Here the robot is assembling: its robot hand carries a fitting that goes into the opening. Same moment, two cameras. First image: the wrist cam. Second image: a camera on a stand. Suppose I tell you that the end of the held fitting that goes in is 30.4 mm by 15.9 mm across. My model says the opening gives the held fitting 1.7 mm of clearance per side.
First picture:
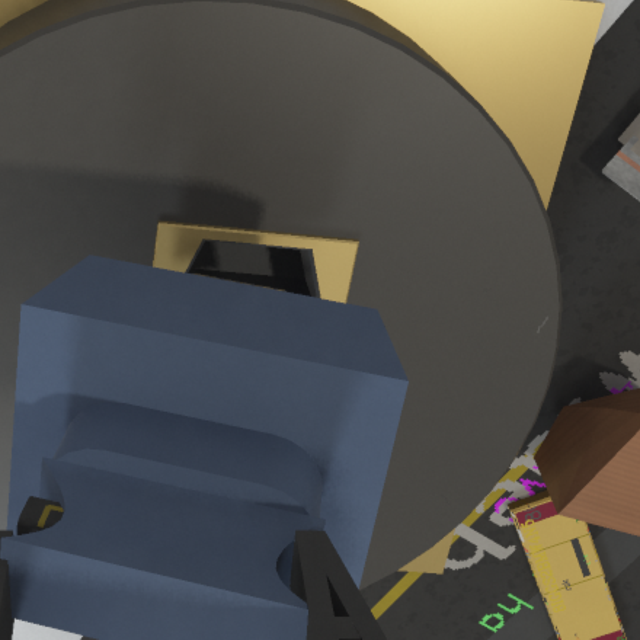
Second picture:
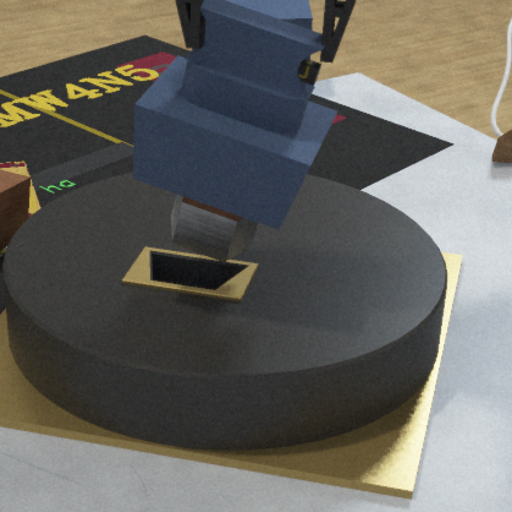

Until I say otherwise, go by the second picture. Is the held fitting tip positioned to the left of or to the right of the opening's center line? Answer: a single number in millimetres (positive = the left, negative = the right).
-5

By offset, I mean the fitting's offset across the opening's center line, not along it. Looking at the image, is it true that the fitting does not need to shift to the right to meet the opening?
Yes

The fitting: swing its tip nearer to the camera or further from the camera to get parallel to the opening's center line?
nearer

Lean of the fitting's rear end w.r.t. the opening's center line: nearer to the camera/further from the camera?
nearer

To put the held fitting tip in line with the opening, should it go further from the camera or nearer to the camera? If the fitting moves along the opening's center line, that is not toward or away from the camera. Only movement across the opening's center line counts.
further

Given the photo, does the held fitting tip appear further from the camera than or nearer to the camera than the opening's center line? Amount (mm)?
1 mm nearer

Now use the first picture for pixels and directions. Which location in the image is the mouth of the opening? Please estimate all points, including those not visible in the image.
(250, 288)

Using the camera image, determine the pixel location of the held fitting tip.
(233, 314)

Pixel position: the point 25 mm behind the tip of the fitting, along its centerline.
(216, 378)

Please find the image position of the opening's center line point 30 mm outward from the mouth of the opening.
(267, 364)

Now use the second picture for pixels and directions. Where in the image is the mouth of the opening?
(191, 271)

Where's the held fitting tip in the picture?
(204, 243)

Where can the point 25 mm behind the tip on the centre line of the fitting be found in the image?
(221, 181)

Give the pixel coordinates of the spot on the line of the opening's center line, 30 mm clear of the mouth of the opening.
(192, 194)

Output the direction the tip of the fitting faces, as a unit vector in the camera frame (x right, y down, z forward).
[-0.26, 0.80, 0.54]

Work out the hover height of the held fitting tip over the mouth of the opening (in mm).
12

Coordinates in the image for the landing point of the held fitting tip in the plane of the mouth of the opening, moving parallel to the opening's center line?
(203, 272)

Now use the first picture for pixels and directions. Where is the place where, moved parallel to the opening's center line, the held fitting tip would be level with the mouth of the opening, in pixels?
(229, 287)
